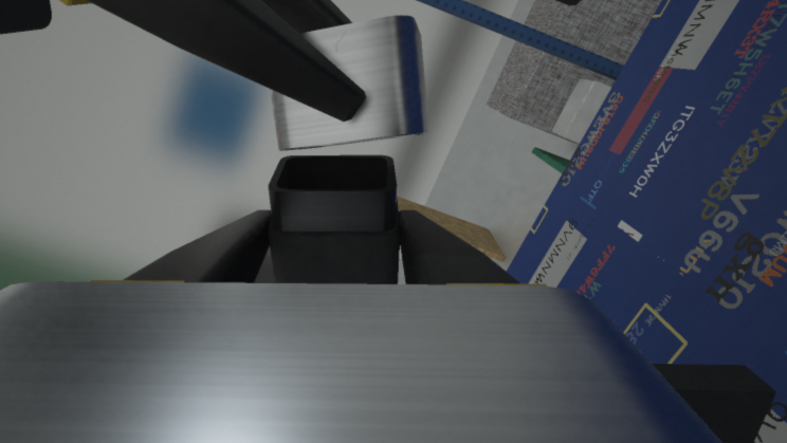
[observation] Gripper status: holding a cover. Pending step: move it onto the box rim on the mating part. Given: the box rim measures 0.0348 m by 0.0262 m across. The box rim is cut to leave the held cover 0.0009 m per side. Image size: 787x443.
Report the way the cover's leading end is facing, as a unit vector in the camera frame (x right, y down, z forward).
[0.12, 0.98, 0.17]
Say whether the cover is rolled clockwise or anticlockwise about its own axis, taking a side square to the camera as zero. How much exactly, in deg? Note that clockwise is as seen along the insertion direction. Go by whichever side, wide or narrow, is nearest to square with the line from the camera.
Clockwise, 13°
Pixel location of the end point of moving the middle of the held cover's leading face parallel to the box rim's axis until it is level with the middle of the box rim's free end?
(357, 168)
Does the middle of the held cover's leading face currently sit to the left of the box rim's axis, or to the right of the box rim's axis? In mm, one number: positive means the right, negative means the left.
6.7
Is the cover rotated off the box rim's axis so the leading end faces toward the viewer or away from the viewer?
Toward
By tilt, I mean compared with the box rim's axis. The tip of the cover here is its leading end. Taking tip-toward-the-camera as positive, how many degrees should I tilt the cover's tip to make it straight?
-20 degrees
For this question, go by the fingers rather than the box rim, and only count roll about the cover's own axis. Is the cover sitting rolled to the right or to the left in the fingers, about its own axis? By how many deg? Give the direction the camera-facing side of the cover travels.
Right, 2°
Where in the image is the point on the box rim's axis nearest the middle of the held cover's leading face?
(333, 145)
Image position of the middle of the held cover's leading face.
(357, 142)
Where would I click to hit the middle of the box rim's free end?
(334, 171)
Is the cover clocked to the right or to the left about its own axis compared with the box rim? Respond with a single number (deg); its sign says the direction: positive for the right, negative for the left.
-11
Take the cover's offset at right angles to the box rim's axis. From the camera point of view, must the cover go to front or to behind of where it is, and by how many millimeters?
To front, 2.2 mm
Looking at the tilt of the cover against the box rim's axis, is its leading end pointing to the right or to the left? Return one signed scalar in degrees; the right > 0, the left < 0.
5
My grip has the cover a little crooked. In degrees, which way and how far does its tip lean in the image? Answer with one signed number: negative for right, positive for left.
-5°
